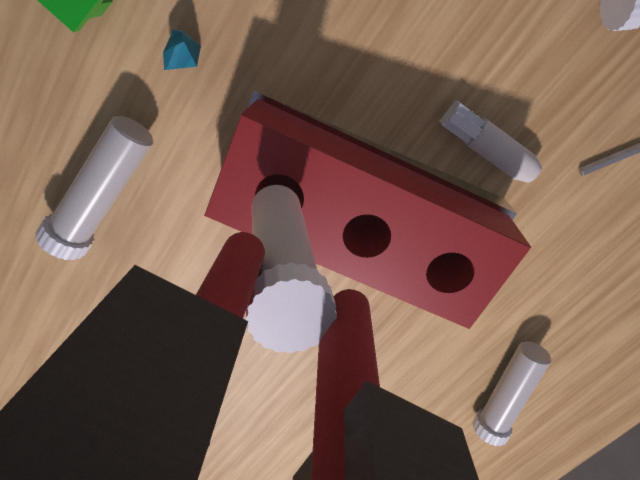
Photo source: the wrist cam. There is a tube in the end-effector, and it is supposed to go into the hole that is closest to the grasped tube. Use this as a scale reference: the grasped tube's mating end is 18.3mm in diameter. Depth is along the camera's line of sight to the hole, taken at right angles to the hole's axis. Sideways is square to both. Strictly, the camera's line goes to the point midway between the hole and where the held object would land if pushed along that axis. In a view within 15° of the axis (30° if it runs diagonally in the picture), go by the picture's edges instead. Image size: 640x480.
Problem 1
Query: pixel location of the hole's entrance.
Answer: (279,197)
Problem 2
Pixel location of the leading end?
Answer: (275,206)
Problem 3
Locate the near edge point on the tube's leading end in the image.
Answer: (283,187)
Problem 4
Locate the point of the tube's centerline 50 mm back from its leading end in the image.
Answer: (286,278)
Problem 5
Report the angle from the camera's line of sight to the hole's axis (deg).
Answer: 23.6 degrees
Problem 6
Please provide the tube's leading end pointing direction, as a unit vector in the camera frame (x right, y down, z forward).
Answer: [-0.14, -0.46, 0.88]
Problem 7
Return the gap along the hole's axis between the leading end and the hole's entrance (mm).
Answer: 10.8 mm
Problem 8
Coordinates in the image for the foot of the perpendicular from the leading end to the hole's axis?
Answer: (275,208)
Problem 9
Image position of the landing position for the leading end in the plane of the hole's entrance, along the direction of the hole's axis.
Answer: (280,196)
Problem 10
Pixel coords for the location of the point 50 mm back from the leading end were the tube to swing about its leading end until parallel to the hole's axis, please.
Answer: (247,275)
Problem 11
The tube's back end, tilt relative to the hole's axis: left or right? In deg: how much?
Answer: Right, 12.1 degrees
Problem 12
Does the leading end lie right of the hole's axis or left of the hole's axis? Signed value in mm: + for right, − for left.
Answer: 0.0
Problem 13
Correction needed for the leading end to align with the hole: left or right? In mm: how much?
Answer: 0.0 mm
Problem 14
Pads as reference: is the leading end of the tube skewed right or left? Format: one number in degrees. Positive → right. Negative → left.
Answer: -11.6
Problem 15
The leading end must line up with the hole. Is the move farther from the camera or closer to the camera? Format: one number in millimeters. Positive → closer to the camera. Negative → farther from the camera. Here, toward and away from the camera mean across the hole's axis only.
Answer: -0.8
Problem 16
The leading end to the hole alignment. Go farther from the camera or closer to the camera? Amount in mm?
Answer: Farther, 0.8 mm
